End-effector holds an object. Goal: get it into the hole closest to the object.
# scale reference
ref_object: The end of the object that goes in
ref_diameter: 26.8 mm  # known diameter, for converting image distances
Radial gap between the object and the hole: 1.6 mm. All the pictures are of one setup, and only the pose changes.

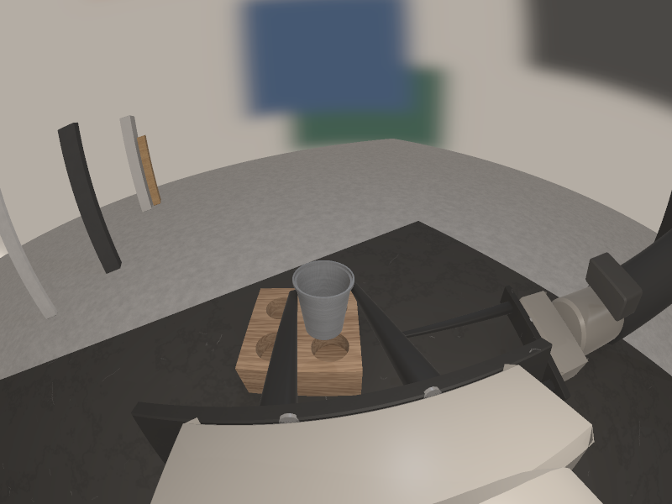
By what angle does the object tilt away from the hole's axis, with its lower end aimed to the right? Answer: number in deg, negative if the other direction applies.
-4
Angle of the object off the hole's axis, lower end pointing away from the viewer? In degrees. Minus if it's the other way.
0
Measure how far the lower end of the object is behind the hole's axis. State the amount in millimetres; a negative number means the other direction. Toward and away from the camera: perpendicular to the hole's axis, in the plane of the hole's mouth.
0
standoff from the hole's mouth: 25 mm

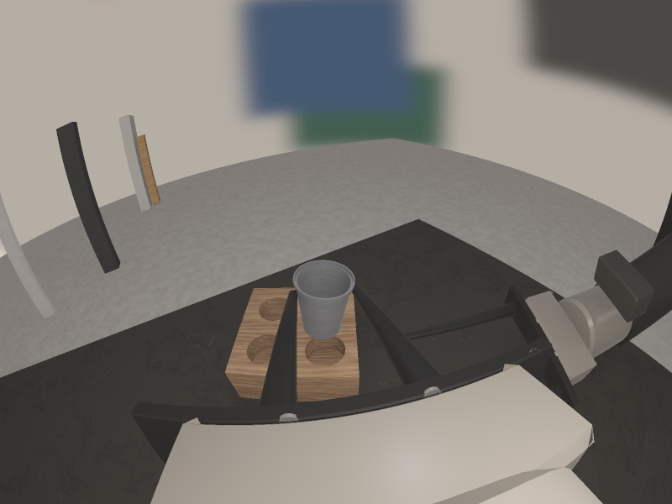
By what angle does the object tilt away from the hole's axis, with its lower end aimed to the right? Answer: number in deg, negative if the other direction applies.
-6
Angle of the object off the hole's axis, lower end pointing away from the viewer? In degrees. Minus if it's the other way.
2
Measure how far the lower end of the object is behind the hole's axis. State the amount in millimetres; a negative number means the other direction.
10
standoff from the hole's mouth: 17 mm

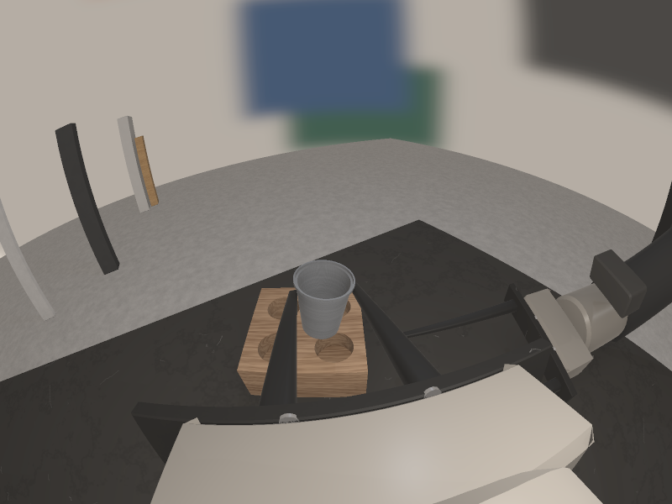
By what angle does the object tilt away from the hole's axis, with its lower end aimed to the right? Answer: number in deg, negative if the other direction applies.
-7
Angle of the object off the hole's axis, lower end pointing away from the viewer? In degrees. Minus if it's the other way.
3
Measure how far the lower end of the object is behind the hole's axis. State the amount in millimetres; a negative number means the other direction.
5
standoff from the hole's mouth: 22 mm

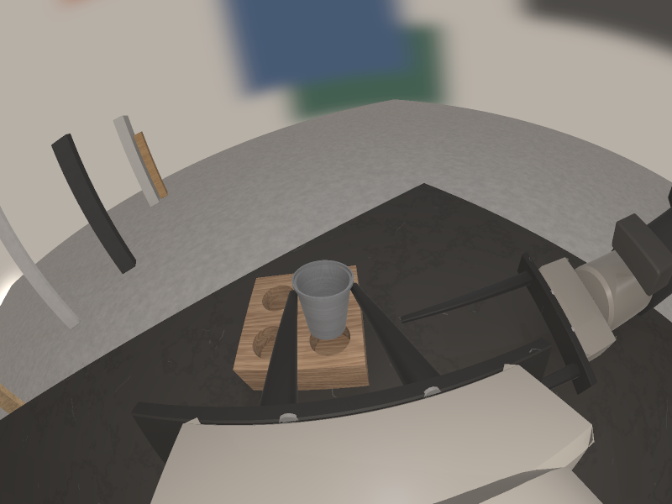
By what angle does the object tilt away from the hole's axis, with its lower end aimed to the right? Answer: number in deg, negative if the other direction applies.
-9
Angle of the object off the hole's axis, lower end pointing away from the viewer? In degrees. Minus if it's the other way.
-5
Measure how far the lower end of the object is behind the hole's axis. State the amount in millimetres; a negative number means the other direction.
7
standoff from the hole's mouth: 6 mm
